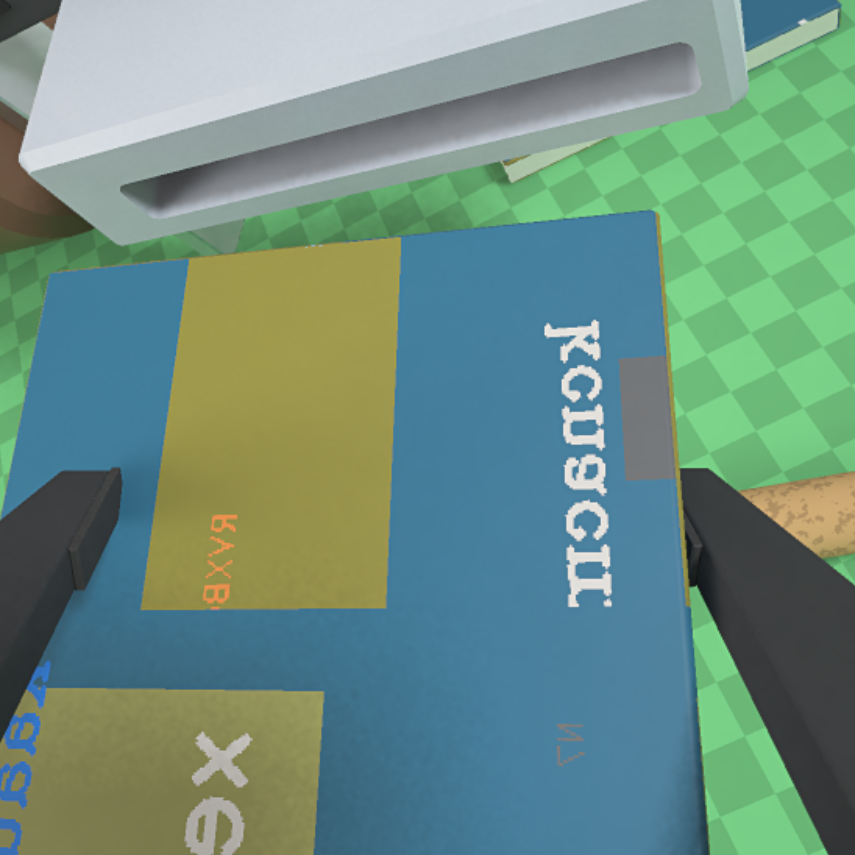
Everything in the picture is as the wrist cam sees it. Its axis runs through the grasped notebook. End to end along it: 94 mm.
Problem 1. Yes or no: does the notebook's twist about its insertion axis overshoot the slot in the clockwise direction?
Yes
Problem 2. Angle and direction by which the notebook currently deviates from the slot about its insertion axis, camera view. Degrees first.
11° clockwise
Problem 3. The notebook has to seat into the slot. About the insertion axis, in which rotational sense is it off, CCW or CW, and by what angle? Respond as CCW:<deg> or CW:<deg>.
CW:11
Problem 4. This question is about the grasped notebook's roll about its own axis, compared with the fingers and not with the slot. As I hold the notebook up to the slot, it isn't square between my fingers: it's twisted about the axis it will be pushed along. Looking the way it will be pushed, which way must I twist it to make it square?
Clockwise
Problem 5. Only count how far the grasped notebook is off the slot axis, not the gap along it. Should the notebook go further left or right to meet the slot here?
right
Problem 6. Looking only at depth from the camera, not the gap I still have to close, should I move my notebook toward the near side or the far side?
Toward the near side.
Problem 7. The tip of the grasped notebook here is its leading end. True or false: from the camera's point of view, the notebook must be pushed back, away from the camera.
False
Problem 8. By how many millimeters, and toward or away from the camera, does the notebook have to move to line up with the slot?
3.7 mm toward the camera.
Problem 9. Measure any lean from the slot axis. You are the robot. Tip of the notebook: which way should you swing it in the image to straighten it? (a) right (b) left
a
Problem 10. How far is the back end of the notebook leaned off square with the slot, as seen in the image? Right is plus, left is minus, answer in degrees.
2°
